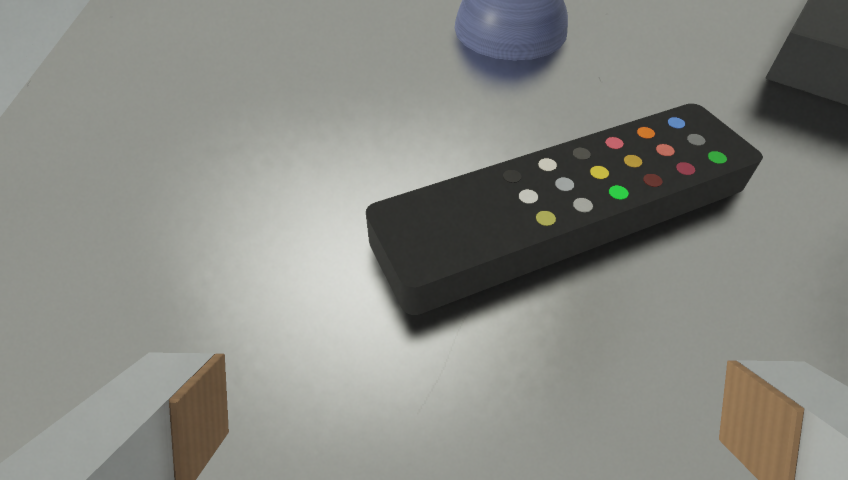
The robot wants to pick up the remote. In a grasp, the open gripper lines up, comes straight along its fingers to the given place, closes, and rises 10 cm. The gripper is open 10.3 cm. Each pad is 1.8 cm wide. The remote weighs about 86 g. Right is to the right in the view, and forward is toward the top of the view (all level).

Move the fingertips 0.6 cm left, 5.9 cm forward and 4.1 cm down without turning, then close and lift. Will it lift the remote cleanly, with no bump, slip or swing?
No

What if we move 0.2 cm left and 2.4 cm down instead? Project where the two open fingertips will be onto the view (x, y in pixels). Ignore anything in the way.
(245, 435) and (673, 442)

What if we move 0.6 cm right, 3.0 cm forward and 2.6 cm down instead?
(296, 332) and (666, 337)

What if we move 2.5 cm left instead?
(107, 392) and (600, 399)

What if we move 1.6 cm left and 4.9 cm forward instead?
(208, 220) and (596, 224)

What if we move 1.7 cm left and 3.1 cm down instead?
(195, 447) and (604, 453)
